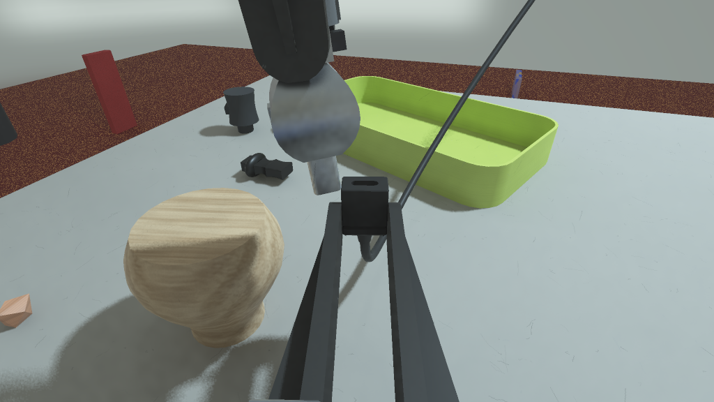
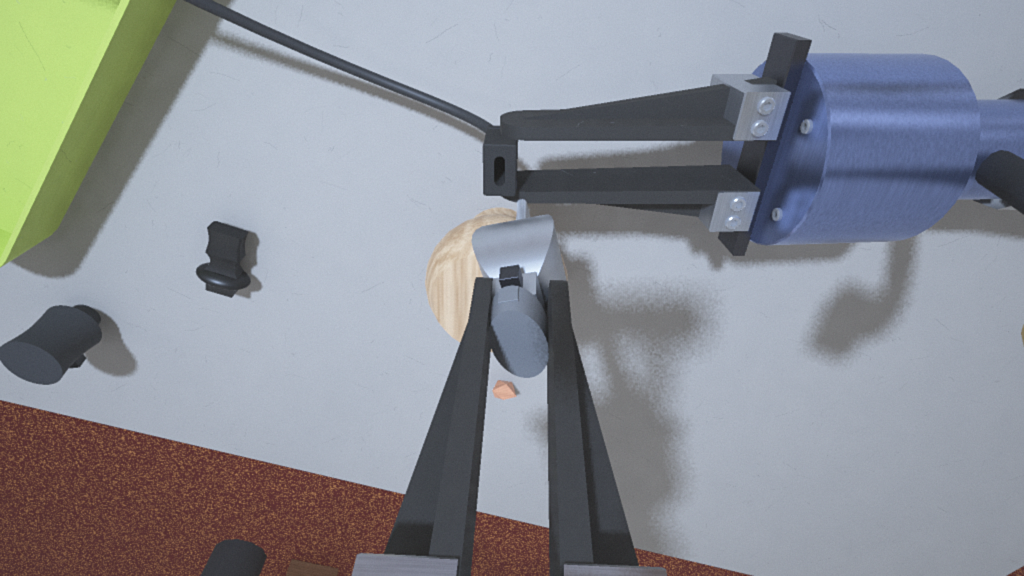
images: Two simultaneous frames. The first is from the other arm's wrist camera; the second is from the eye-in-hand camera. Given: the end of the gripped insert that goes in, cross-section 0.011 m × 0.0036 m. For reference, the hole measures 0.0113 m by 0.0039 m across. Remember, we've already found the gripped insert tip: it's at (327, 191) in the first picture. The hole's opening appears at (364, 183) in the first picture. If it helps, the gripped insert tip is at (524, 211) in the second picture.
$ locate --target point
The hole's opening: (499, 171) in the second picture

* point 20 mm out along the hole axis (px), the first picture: (365, 138)
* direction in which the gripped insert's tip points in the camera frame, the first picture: [0.13, 0.84, 0.52]
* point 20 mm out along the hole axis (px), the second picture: (496, 194)
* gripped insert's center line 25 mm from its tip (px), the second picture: (522, 251)
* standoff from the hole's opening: 1.6 mm
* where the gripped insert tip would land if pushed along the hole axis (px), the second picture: (524, 209)
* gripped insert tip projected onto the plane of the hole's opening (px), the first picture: (328, 194)

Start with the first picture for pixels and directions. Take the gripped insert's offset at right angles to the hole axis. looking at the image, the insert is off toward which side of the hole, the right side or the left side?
the left side

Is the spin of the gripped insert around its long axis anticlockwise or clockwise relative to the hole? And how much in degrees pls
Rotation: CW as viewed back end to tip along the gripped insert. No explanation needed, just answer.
14° anticlockwise

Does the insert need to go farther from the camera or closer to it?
Farther from the camera, by 8.5 mm.

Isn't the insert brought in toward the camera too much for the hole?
Yes

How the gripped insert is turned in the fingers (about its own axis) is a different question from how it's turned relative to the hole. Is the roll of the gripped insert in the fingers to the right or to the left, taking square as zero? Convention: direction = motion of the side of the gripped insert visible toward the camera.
right

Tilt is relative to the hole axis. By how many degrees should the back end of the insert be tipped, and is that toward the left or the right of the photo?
7°, toward the right.

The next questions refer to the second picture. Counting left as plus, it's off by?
-10.2 mm

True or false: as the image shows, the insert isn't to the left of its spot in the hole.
True
